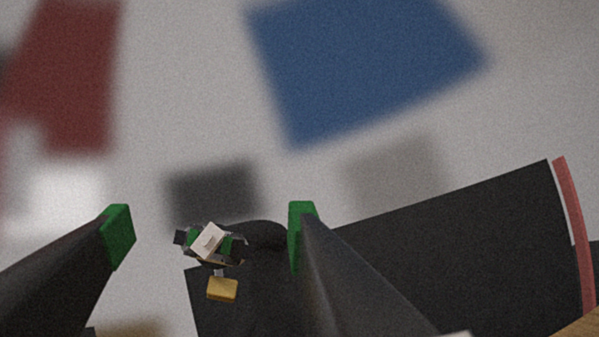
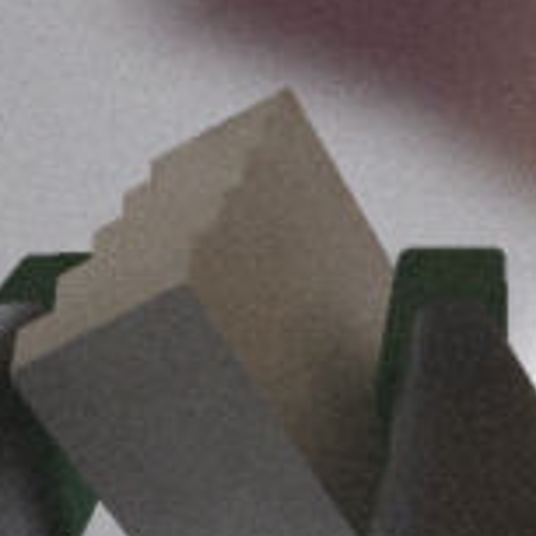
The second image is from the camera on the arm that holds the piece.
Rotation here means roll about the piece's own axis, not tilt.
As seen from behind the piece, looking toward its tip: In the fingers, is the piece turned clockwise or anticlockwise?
Anticlockwise
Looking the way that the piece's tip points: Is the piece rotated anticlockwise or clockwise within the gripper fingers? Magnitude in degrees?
Anticlockwise, 25.9°
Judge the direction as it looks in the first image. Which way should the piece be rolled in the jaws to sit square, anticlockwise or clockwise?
Anticlockwise
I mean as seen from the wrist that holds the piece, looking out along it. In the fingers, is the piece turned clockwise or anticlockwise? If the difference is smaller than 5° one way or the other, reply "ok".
Anticlockwise
